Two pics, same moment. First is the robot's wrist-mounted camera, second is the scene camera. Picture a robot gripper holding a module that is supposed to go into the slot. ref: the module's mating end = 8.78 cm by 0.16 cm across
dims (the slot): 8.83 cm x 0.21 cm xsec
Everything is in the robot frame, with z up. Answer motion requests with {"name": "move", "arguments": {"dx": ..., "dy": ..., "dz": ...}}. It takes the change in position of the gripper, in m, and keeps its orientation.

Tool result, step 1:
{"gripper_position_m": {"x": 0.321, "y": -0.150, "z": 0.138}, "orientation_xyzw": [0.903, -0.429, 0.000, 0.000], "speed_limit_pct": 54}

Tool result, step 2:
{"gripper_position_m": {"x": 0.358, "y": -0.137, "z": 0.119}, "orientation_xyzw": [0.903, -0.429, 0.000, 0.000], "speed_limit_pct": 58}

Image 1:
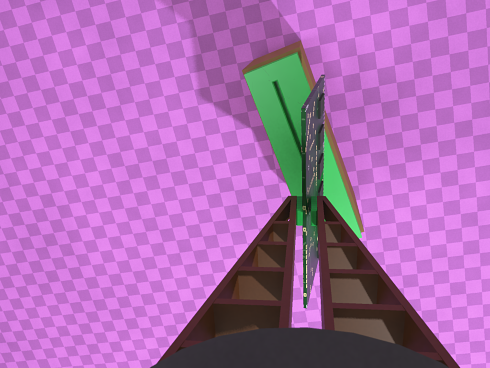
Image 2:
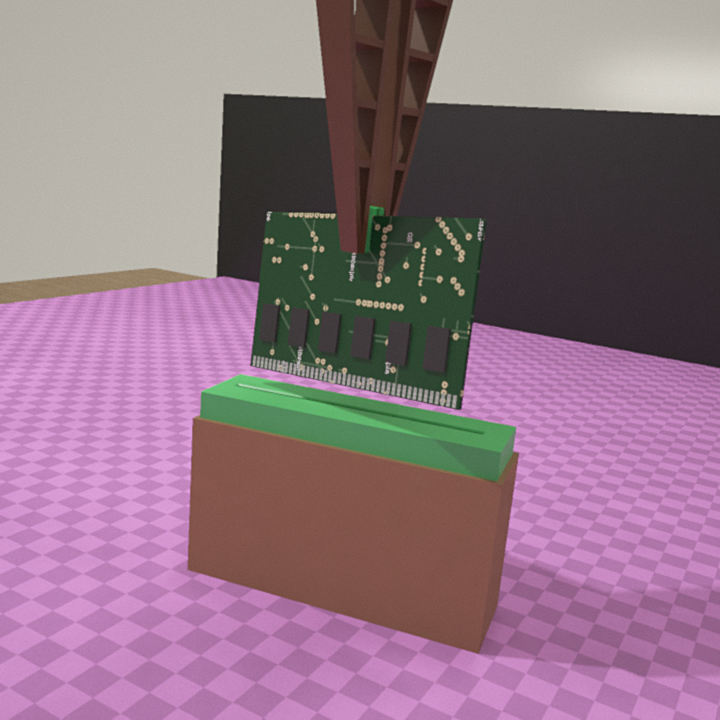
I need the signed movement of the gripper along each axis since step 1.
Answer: {"x": 0.037, "y": 0.013, "z": -0.019}
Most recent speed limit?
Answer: 58%
